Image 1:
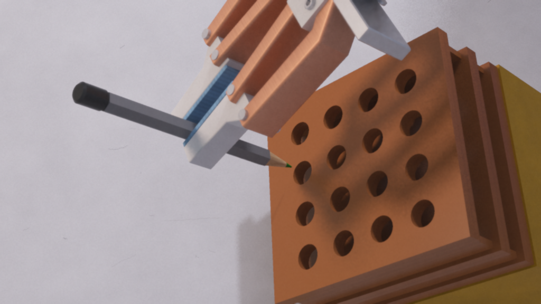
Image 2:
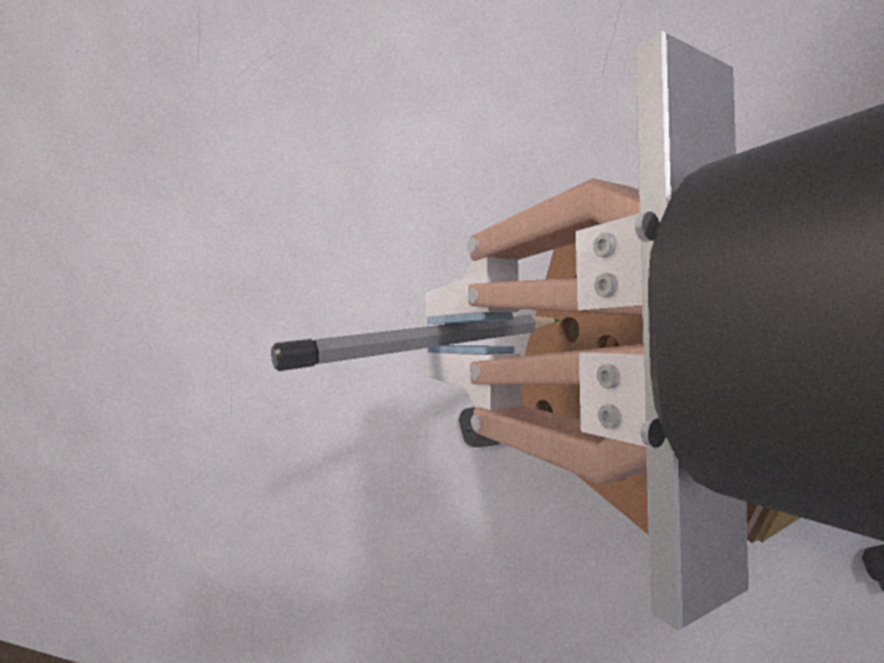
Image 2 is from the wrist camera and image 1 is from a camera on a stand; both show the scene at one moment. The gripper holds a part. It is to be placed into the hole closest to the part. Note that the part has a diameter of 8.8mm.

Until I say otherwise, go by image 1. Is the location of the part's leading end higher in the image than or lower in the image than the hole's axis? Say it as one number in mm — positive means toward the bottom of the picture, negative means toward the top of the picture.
-0.5

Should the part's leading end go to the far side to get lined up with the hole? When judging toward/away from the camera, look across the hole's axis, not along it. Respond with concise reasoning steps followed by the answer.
Image 1: leading end at (291, 166), hole at (302, 172)
Image 2: leading end at (559, 319), hole at (568, 329)
Let g be the gap along the axis, d the offset away from image 1's camera, and s the offset downward in image 1
s ≈ -0.5 mm
In image 1 it looks 6.0 mm out along the axis: 0.74 g + 0.68 d = 6.0
In image 2 it looks -4.6 mm across the axis (down is positive): -0.86 d + 0.51 s = -4.6
Solving: g = 3.5 mm, d = 5.1 mm
Final answer: No

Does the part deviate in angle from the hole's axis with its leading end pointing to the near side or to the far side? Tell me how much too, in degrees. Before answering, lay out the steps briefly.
Leading end at (291, 166)
50 mm back along its center line: (215, 140)
If it were straight, that would be at (212, 133)
The difference has a component of 5.1 px to the near side
At about 1.37 px/mm, that's 5.1 / 1.37 = 3.7 mm
Its rear end leans asin(3.7 / 50) = 4° that way, so its leading end points to the far side
Final answer: 4 degrees to the far side
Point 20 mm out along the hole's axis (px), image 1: (272, 160)
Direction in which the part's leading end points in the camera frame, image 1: [0.67, 0.24, 0.70]
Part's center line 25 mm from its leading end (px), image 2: (518, 325)
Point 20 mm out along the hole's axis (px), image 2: (536, 330)
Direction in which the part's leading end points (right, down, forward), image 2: [0.83, -0.10, 0.55]
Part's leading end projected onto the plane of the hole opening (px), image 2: (564, 319)
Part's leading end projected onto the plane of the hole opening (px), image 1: (296, 169)

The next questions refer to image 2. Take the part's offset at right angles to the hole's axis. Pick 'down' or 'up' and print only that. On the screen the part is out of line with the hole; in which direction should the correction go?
down

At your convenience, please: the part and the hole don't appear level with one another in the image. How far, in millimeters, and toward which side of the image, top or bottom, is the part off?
Toward the top, 4.5 mm
